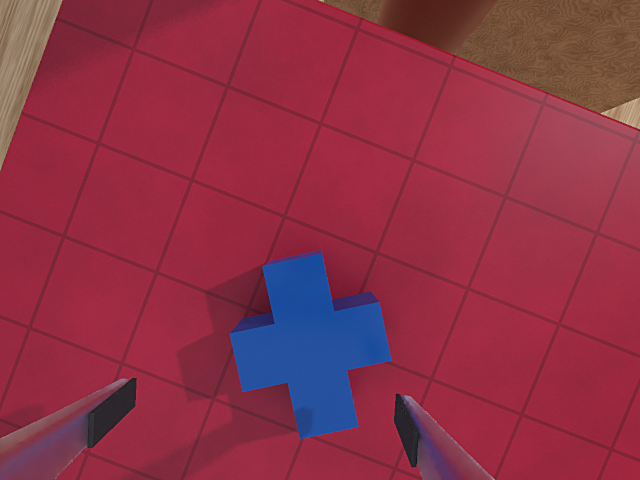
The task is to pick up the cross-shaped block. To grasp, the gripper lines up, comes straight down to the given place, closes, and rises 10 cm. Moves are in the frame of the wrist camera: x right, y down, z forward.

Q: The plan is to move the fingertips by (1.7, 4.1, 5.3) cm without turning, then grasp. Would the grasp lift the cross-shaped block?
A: No

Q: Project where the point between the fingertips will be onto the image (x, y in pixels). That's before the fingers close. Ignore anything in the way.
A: (314, 439)

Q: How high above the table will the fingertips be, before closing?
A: 0.7 cm

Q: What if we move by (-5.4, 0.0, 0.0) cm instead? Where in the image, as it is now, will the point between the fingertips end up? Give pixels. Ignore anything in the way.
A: (116, 399)

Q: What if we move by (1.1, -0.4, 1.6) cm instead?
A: (299, 373)
